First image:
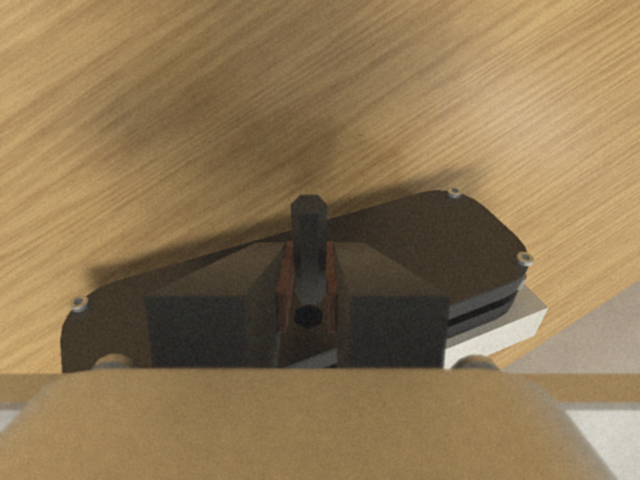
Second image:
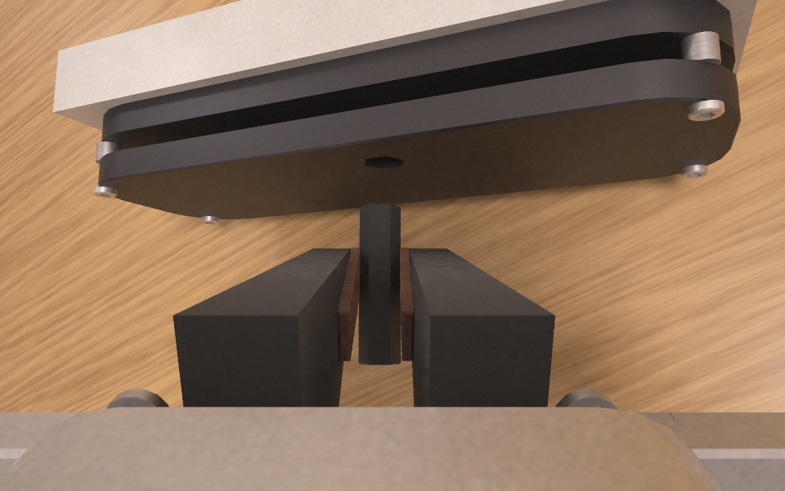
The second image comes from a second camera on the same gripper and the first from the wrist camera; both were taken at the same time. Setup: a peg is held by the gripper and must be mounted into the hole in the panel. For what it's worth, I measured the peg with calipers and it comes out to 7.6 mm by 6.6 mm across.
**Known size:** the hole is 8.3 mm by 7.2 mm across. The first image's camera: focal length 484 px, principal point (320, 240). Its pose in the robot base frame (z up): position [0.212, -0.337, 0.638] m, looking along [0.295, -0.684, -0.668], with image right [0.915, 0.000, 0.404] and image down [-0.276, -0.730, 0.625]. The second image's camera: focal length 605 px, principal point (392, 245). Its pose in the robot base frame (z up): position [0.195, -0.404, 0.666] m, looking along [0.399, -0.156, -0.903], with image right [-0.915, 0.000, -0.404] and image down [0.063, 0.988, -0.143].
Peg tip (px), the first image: (310, 294)
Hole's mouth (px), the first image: (308, 316)
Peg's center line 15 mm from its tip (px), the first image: (309, 251)
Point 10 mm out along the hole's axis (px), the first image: (307, 290)
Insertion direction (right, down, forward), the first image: [0.00, 0.73, 0.68]
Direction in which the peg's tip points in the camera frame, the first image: [0.00, 0.73, 0.68]
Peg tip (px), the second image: (380, 206)
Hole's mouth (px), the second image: (384, 162)
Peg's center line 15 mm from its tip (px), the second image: (379, 286)
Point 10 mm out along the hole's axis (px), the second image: (384, 214)
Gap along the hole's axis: 8 mm
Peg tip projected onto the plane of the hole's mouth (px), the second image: (380, 162)
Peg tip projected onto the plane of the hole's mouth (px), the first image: (311, 316)
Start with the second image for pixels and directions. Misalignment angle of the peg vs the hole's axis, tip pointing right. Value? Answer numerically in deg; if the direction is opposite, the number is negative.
0
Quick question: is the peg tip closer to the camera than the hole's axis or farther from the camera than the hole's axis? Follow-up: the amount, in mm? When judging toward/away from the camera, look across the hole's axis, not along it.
0 mm
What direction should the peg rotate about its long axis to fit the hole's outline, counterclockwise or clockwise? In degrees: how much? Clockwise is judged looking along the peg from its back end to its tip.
24 deg counterclockwise
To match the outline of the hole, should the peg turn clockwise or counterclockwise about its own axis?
Counterclockwise
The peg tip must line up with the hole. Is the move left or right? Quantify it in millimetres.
1 mm right
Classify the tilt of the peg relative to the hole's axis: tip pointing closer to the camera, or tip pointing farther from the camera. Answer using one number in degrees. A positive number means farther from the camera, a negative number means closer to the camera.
0
